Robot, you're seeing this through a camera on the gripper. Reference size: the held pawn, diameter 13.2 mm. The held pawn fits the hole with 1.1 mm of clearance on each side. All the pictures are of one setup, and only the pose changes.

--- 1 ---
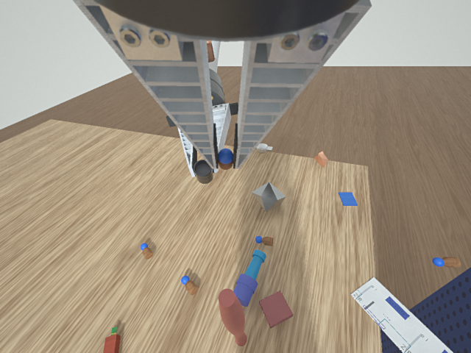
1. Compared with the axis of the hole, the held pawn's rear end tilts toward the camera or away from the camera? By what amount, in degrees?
Toward, 11.0 degrees

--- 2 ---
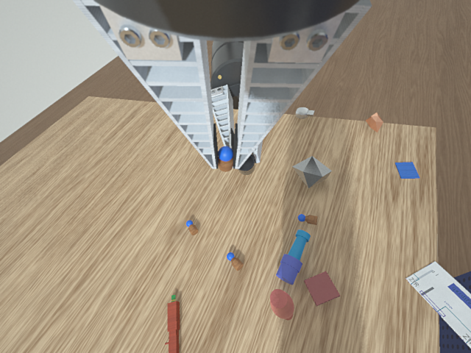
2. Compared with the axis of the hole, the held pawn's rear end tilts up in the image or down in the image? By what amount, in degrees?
Up, 11.3 degrees

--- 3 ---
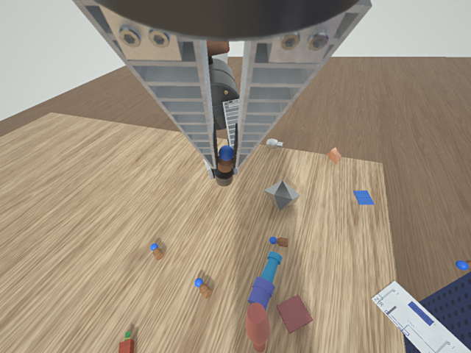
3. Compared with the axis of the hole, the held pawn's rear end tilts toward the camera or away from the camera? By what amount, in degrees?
Away, 5.8 degrees

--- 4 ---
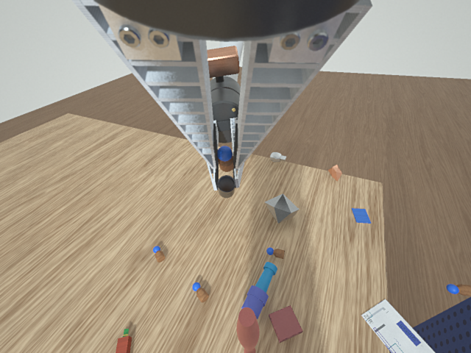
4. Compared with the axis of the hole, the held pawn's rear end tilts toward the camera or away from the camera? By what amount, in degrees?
Away, 0.5 degrees

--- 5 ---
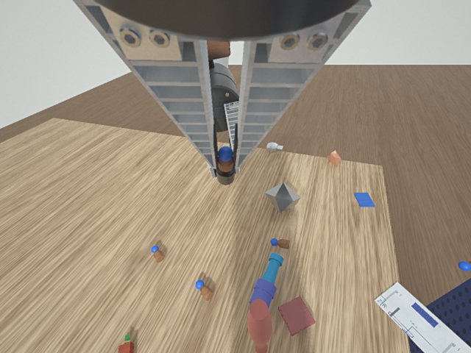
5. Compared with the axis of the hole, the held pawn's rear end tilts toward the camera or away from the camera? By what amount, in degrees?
0.0 degrees

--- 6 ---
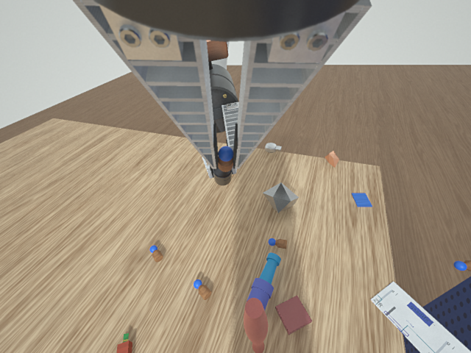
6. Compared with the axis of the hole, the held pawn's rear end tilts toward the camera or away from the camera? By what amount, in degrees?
Toward, 0.1 degrees

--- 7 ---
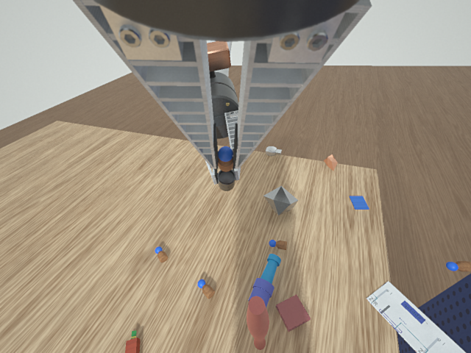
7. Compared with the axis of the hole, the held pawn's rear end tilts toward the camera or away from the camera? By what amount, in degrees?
Toward, 1.4 degrees

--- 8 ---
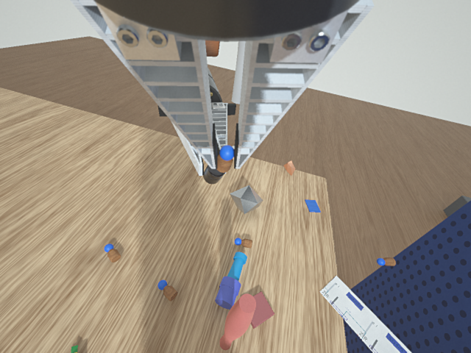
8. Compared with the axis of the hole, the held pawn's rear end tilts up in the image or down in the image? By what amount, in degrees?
Up, 4.7 degrees
